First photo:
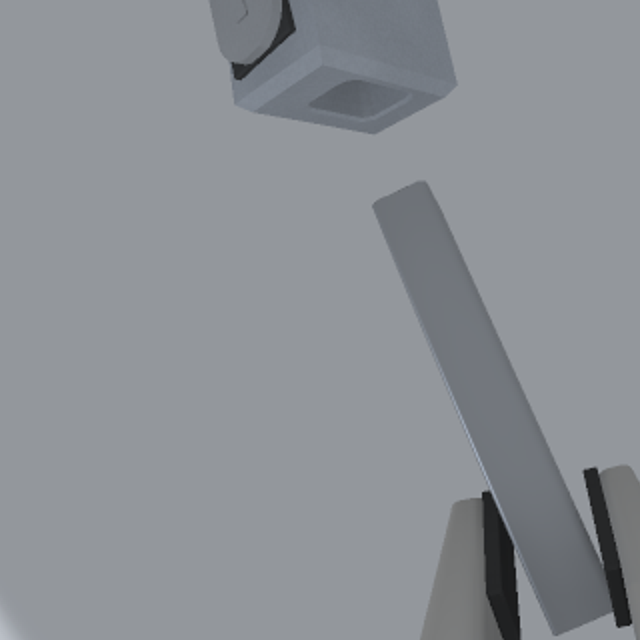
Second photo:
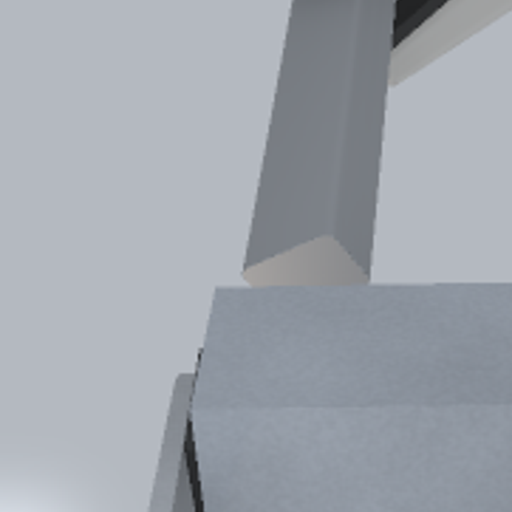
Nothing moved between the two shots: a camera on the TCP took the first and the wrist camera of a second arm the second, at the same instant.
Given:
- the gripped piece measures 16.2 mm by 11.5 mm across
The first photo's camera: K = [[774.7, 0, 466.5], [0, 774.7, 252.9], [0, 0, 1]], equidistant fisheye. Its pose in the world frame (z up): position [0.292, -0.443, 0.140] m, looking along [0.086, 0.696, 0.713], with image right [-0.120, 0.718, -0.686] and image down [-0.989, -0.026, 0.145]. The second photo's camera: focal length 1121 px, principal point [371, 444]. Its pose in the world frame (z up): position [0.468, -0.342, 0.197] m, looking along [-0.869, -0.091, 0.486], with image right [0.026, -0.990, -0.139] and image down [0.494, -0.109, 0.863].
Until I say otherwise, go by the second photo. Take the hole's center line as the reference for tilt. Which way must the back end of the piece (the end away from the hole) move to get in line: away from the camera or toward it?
Away from the camera
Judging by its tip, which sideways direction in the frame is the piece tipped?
Left
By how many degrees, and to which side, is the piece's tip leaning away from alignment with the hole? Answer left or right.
3 degrees, left
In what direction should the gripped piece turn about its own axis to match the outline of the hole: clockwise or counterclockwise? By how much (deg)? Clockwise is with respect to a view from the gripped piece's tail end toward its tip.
Counterclockwise, 31°
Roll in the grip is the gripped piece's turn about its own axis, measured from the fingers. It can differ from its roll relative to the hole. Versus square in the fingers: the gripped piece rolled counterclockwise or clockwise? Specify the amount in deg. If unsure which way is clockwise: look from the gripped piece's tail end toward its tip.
Counterclockwise, 1°
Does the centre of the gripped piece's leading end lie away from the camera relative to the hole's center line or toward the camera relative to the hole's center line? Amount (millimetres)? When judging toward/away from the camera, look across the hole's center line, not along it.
Away, 1.4 mm
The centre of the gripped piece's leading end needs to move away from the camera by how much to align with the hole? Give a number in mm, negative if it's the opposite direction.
-1.4
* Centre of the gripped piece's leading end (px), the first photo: [407, 208]
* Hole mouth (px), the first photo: [359, 102]
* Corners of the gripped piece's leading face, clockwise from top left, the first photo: [369, 203], [424, 177], [442, 212], [392, 235]
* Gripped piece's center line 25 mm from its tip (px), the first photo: [454, 317]
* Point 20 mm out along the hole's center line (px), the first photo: [378, 197]
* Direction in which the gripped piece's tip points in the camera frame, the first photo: [-0.38, -0.83, 0.40]
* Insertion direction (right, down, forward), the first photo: [-0.22, -0.96, 0.19]
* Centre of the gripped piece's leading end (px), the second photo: [305, 277]
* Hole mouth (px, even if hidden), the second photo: [367, 353]
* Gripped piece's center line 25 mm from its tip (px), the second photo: [321, 162]
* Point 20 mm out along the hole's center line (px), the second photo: [367, 276]
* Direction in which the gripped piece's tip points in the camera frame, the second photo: [-0.07, 0.81, -0.58]
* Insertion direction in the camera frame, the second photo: [0.01, 0.61, -0.79]
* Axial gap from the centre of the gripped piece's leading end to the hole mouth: 21.3 mm
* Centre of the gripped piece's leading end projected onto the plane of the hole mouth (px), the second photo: [299, 359]
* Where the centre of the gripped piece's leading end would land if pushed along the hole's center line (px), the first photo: [387, 110]
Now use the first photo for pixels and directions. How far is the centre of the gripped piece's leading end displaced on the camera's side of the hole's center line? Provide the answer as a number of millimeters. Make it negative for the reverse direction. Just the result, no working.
-7.2
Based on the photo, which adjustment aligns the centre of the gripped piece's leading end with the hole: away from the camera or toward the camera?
Toward
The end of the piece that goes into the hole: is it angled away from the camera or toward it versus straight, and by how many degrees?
Away from the camera, 14°
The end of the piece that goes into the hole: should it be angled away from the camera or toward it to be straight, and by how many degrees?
Toward the camera, 14°
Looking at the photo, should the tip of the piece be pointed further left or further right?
It should be pointed further right.
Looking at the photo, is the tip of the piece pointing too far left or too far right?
It's pointing too far left.
